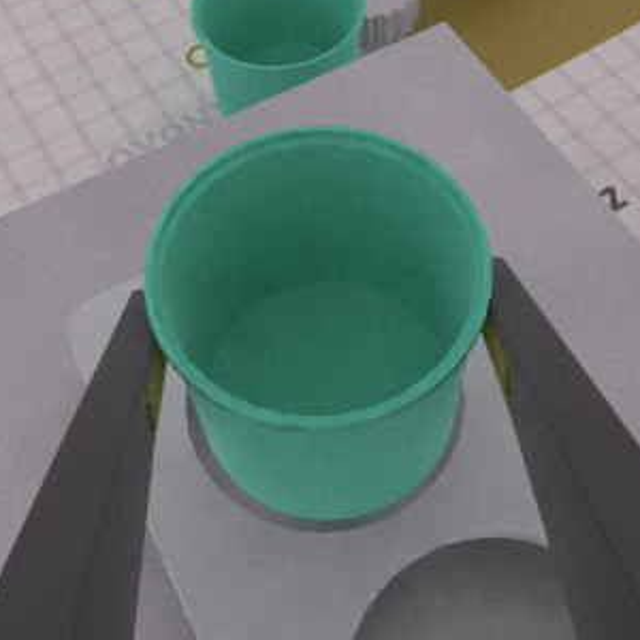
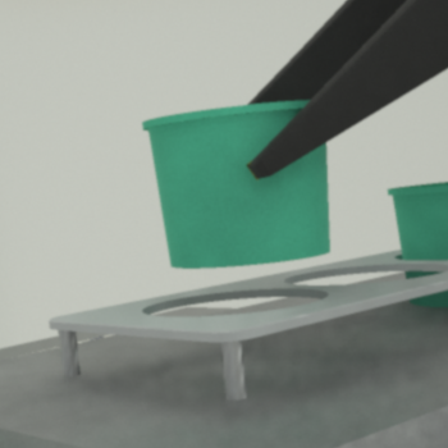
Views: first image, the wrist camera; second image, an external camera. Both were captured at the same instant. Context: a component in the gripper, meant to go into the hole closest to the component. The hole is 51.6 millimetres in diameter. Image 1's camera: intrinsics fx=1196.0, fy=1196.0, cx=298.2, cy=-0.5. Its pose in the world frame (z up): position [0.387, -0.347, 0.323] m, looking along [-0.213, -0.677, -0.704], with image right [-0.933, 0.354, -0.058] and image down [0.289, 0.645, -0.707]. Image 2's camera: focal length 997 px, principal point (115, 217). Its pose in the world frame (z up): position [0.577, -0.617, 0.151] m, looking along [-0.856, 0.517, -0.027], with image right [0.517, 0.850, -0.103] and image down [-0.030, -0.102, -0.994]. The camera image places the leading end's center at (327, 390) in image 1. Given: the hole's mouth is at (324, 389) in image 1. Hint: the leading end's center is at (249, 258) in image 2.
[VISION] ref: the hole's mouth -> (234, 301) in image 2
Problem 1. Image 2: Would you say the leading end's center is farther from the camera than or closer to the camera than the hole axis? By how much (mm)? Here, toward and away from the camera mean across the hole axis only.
3 mm farther

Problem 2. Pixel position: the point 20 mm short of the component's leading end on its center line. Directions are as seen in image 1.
(322, 331)

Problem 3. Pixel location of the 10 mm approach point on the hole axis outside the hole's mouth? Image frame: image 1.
(321, 363)

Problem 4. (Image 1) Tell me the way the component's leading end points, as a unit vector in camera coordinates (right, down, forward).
[0.06, 0.71, 0.70]

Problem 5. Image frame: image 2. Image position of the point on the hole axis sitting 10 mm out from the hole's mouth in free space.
(230, 266)

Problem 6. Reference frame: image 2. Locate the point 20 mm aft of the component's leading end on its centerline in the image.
(242, 187)

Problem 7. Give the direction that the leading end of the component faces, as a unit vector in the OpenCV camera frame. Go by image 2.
[0.10, 0.99, 0.03]

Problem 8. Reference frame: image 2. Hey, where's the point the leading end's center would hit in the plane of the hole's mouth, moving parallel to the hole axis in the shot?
(253, 298)

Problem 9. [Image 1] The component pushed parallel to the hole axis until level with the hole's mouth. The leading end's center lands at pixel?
(330, 420)

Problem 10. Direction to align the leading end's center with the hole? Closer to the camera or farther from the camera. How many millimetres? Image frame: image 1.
6 mm farther

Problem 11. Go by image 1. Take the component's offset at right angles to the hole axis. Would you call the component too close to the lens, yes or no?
Yes

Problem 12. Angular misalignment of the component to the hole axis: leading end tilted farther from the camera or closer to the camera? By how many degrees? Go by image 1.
0 degrees
